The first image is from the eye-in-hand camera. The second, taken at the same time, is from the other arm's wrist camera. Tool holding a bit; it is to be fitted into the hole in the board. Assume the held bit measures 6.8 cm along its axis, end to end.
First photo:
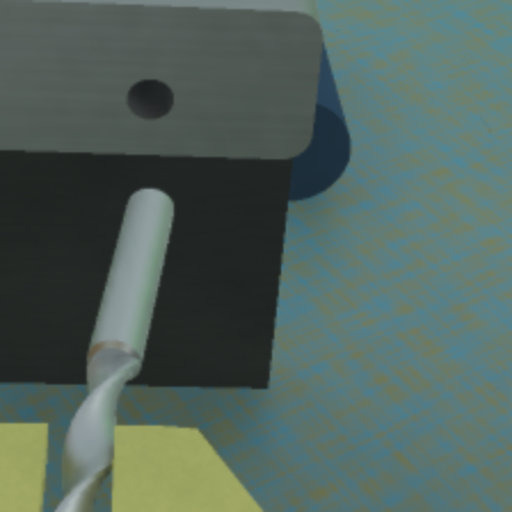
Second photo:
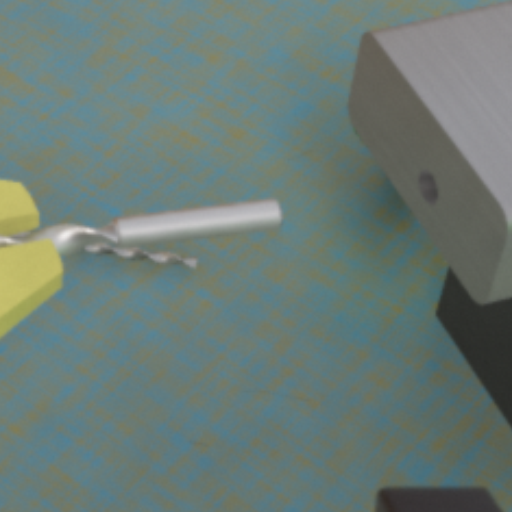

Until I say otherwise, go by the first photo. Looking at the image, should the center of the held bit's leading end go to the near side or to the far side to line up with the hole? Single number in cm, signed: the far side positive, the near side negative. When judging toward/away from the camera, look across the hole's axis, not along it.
0.27
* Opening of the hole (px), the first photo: [150, 99]
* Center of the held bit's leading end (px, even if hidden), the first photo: [151, 205]
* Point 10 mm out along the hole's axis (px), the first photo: [150, 136]
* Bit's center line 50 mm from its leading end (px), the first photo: [81, 498]
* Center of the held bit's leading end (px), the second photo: [278, 213]
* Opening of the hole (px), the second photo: [428, 187]
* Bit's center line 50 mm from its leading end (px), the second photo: [6, 246]
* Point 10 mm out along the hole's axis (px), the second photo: [378, 198]
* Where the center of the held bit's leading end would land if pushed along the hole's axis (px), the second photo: [431, 177]
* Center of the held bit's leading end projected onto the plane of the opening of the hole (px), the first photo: [152, 83]
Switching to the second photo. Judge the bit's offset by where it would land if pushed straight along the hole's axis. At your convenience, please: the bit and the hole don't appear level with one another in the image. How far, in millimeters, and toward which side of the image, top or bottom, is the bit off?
Toward the top, 1.6 mm
